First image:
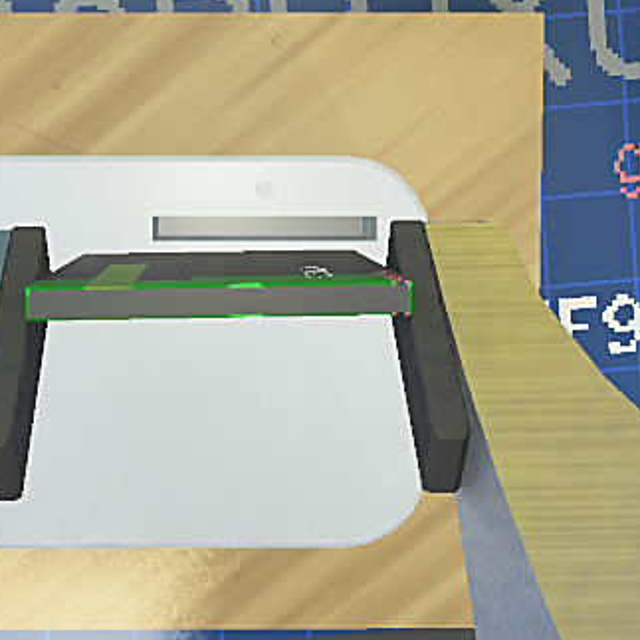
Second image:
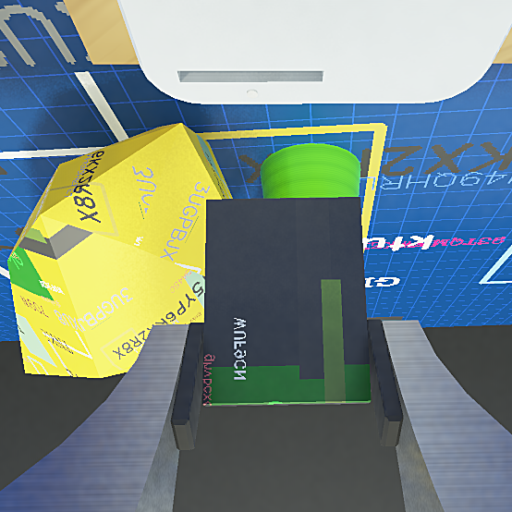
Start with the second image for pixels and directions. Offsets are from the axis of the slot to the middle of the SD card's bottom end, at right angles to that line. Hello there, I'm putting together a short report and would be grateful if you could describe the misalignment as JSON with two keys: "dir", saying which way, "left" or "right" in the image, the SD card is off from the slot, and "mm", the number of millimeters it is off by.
{"dir": "right", "mm": 5}
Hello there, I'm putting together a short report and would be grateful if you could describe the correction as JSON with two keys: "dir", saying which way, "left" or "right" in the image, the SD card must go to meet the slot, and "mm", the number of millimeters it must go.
{"dir": "left", "mm": 5}
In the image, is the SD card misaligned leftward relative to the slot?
No
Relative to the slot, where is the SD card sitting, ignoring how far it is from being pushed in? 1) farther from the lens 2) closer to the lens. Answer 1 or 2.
2
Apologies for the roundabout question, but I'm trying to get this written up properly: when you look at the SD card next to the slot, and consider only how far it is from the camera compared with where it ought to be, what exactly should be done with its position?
Move it farther from the camera
